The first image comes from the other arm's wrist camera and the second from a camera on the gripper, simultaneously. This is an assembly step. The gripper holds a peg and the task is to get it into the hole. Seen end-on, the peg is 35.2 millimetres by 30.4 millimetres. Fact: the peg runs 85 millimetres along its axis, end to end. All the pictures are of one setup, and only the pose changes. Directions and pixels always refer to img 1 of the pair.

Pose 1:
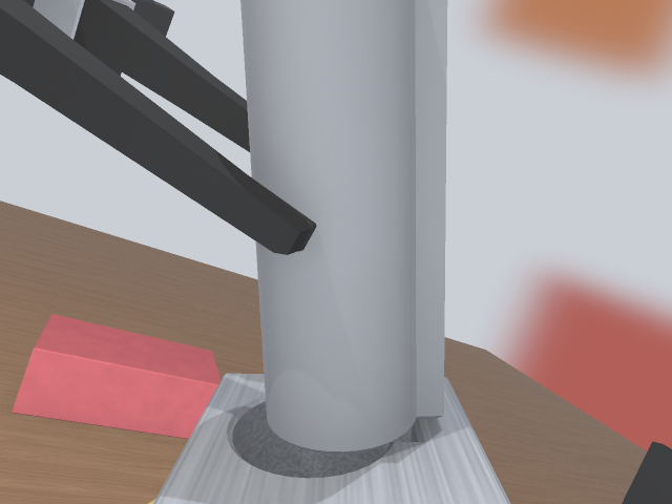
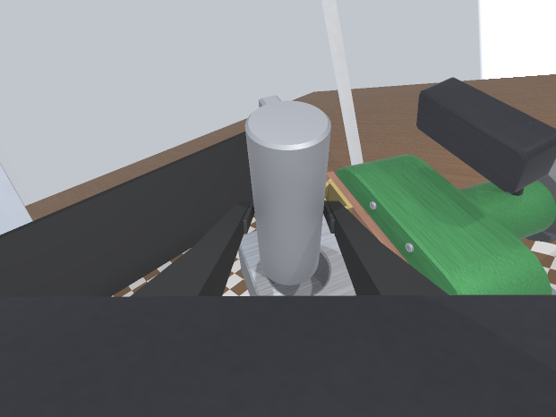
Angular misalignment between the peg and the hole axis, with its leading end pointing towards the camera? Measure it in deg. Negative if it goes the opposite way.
+1

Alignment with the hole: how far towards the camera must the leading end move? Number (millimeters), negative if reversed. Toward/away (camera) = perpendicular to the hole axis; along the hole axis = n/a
+2

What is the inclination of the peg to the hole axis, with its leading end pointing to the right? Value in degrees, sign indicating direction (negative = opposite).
+3

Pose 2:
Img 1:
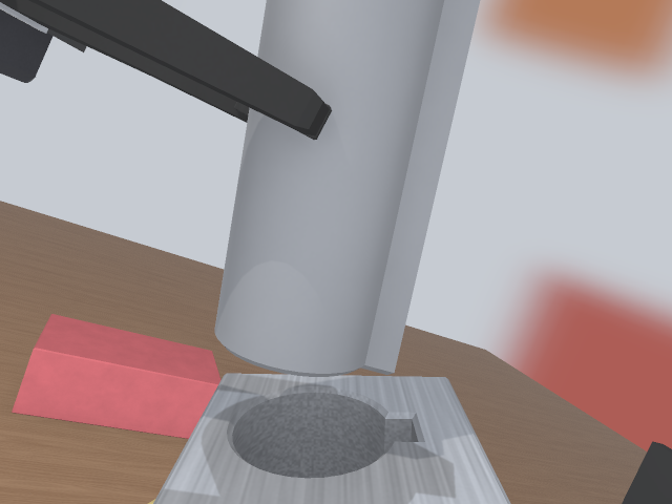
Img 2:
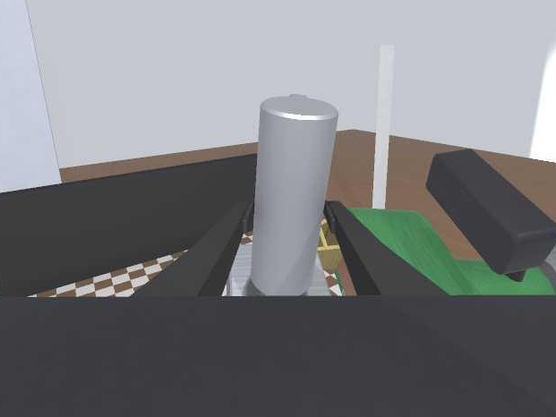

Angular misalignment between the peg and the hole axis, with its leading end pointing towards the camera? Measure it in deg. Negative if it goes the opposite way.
0

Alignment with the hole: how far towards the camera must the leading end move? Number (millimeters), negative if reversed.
+1

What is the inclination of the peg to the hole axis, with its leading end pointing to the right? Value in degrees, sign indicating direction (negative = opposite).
-10

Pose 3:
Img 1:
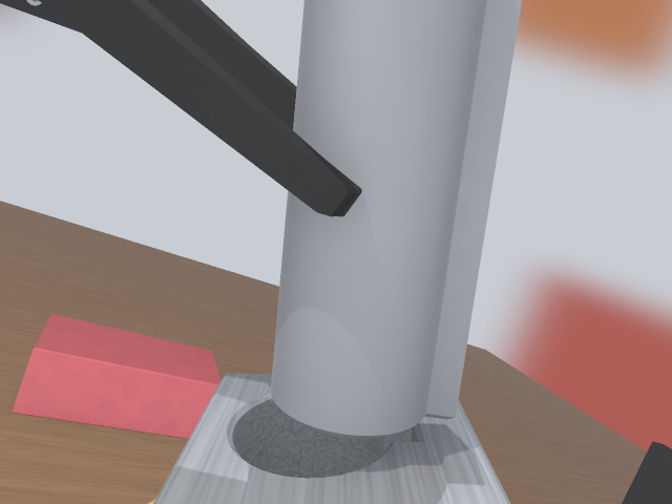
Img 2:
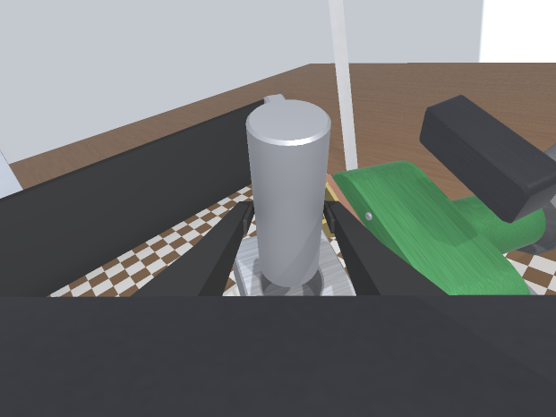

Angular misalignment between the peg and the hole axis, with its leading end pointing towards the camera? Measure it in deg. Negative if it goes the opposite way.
+1

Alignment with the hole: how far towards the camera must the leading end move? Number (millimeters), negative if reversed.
-1

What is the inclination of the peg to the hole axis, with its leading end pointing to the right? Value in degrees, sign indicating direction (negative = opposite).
-5

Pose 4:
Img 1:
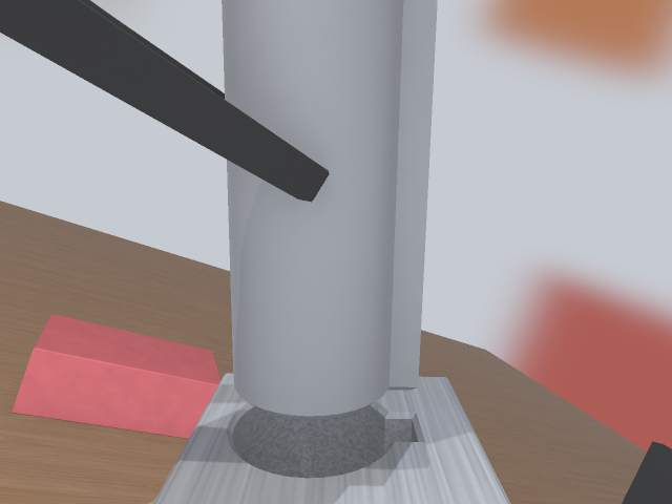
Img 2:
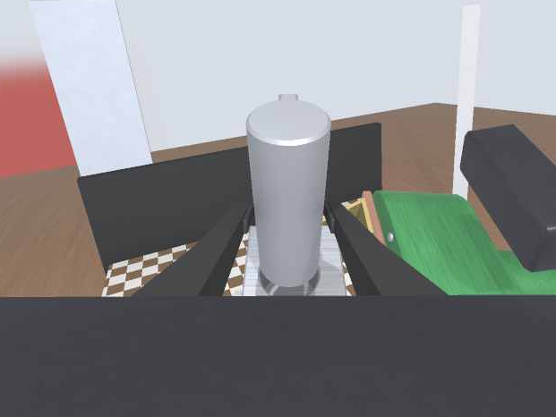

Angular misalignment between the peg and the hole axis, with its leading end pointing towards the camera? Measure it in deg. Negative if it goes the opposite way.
0

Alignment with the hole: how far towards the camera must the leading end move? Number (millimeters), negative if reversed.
0

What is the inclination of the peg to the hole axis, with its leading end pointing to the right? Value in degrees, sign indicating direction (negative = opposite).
0

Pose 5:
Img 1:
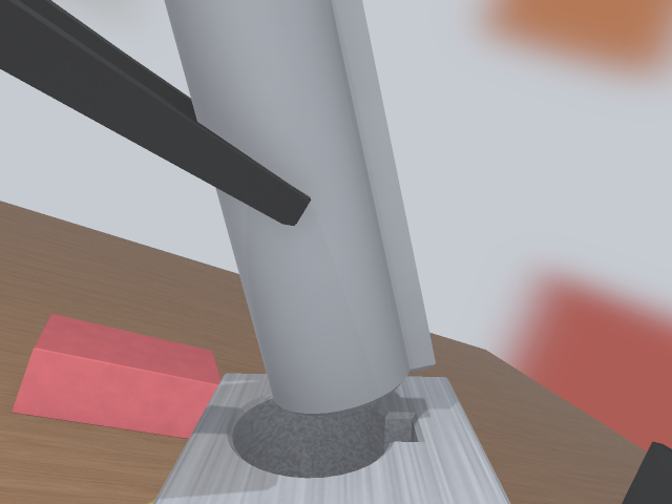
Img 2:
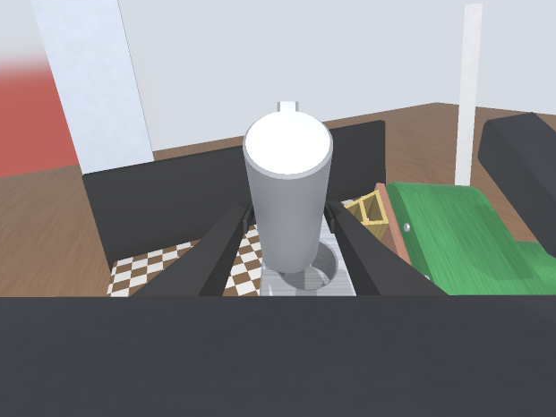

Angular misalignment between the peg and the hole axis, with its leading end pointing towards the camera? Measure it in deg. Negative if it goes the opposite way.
+1

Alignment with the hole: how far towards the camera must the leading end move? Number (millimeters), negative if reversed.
+9

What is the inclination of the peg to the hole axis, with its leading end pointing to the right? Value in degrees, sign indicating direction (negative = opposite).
+14

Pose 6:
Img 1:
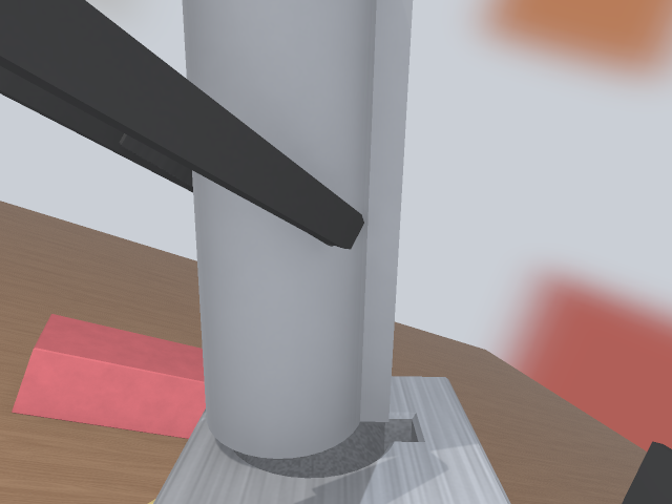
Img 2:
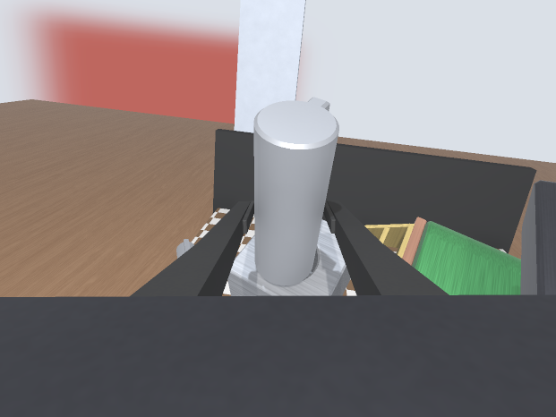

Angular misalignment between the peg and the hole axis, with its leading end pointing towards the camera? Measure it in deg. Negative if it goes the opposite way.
-4

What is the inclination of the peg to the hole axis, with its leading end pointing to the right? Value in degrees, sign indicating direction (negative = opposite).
0
